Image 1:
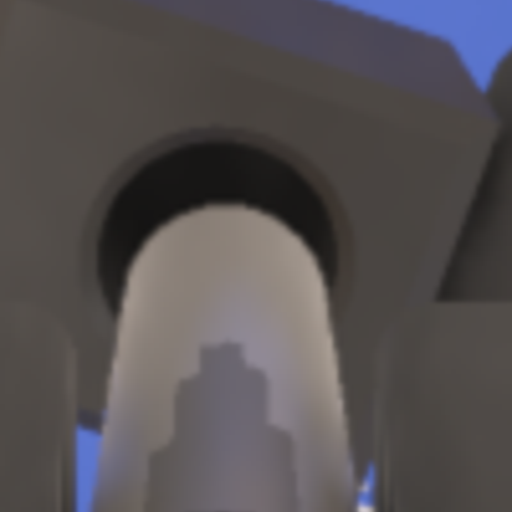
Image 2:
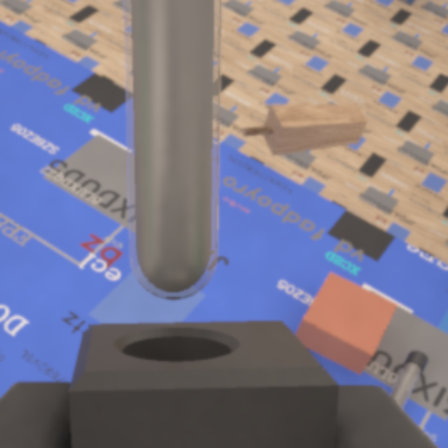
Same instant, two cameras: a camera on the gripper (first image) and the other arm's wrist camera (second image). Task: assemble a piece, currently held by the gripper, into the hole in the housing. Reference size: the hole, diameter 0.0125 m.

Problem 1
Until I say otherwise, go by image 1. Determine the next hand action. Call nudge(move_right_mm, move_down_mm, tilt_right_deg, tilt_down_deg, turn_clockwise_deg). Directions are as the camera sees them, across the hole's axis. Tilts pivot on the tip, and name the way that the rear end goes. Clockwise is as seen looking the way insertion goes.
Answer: nudge(-0.4, 0.1, 0, 0, 0)
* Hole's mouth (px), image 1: (216, 263)
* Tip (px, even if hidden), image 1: (224, 284)
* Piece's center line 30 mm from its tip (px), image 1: (224, 463)
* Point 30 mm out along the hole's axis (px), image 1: (214, 428)
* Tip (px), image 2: (173, 298)
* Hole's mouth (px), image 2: (176, 343)
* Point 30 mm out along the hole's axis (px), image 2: (176, 55)
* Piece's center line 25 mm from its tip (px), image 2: (172, 52)
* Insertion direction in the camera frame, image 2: [0.01, 0.95, 0.31]
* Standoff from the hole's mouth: 5.2 mm
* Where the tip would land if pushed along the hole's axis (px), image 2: (173, 343)
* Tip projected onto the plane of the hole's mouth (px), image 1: (224, 260)

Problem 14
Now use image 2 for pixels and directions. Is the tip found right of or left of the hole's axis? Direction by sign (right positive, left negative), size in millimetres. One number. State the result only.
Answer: -0.3
